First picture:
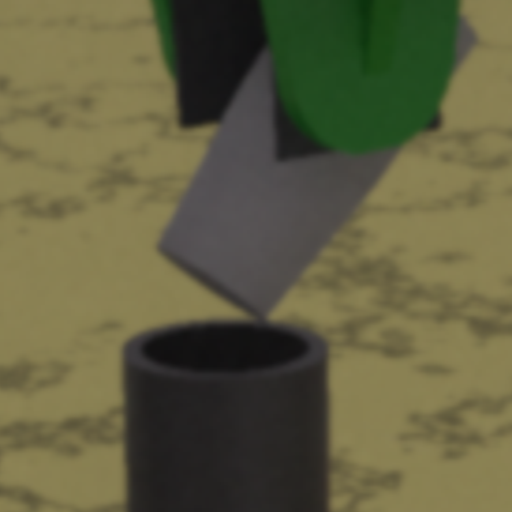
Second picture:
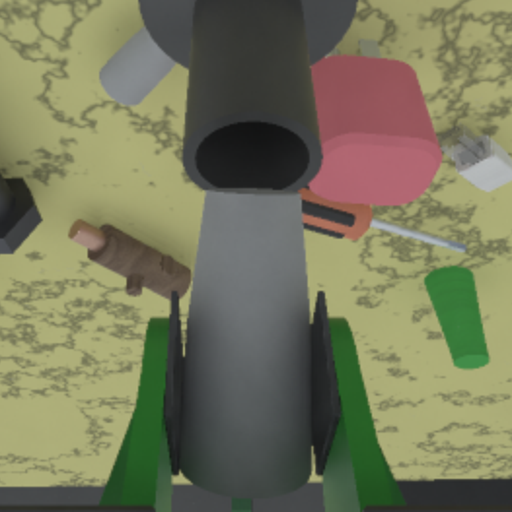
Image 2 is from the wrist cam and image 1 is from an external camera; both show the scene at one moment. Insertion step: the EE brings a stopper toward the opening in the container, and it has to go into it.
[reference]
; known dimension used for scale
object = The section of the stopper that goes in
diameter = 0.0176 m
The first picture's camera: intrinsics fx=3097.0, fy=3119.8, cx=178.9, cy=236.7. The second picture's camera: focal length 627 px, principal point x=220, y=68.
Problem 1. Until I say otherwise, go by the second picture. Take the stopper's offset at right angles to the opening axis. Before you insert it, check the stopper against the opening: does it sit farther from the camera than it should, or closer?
Closer
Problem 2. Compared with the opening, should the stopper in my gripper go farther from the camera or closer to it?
It should go farther from the camera.
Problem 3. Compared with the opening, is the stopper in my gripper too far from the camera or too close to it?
It's too close to the camera.
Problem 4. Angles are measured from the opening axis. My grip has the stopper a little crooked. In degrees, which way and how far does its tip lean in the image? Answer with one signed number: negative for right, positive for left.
-4°
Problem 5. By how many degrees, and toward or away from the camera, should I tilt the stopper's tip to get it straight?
40 degrees, away from the camera.
